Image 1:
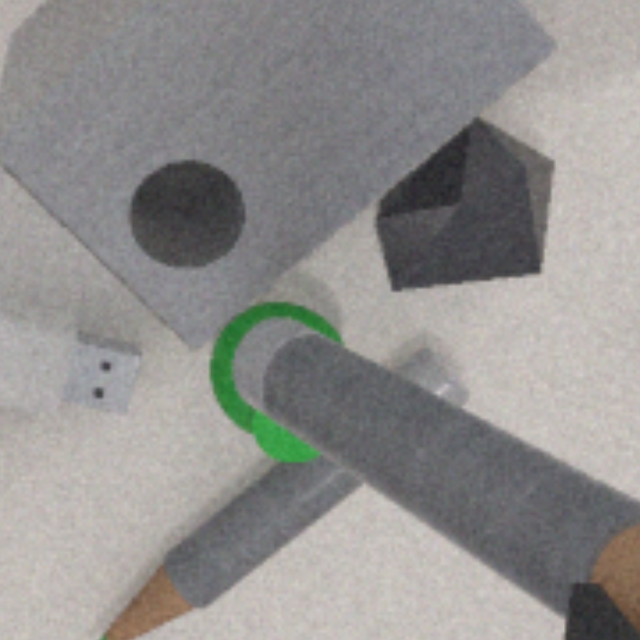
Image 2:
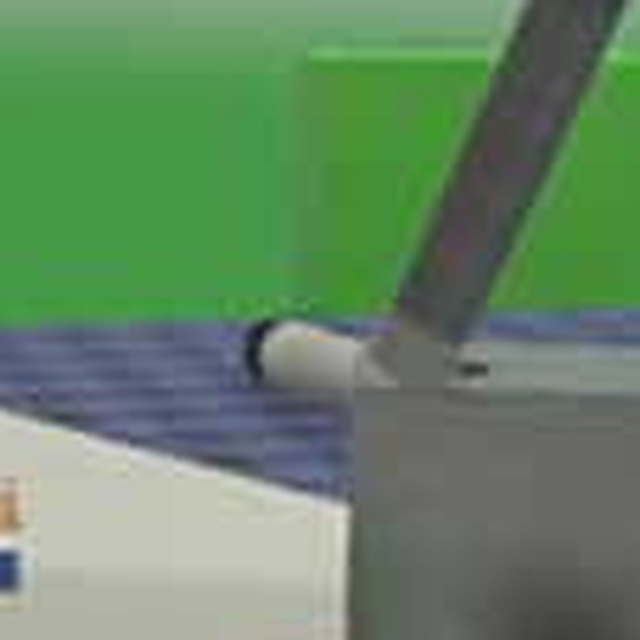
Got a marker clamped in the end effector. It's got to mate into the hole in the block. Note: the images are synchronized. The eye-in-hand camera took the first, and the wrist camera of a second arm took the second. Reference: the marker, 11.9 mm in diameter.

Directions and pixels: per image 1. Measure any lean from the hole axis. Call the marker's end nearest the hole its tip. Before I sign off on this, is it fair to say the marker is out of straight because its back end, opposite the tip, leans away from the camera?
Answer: No

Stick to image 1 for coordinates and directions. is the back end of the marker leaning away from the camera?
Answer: no

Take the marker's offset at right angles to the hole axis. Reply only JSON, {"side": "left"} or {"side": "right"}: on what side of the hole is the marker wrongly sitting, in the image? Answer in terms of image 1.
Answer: {"side": "right"}

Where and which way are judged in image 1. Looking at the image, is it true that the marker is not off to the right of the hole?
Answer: No

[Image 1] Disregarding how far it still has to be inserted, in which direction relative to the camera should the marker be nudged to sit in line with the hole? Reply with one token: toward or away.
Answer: toward

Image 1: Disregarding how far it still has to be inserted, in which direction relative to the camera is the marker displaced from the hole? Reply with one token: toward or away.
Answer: away

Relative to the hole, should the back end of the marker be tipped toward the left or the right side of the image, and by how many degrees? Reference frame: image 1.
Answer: Toward the left side, 22.6 degrees
